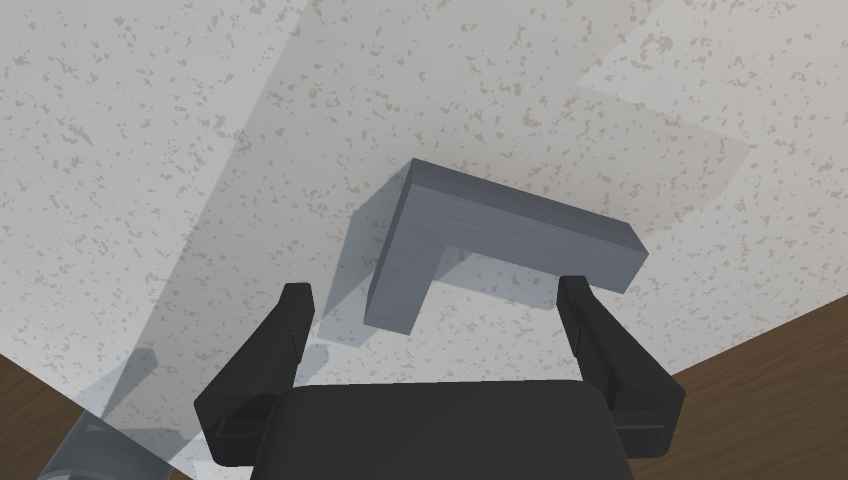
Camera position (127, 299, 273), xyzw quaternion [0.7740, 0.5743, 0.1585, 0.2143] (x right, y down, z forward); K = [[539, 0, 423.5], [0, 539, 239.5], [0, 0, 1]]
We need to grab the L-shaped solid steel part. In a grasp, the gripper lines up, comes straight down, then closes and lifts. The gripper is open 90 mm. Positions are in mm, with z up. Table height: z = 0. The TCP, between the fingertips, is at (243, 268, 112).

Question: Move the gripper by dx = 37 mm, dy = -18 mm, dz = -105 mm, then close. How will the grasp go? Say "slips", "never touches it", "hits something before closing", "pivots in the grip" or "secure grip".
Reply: hits something before closing

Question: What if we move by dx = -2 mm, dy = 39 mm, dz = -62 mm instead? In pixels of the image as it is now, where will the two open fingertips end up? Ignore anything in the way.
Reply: (414, 190) and (613, 185)

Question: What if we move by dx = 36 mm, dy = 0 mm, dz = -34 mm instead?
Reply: (357, 312) and (554, 307)

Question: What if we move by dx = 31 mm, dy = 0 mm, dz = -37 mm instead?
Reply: (354, 301) and (551, 296)

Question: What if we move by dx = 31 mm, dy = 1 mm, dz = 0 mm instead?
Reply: (345, 356) and (572, 350)

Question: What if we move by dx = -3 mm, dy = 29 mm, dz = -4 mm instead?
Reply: (385, 265) and (633, 258)

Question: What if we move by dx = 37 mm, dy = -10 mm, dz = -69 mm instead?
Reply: (347, 275) and (522, 270)

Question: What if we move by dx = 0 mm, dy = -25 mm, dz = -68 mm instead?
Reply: (290, 224) and (475, 219)

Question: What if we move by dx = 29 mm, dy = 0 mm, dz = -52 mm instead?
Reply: (355, 276) and (544, 272)
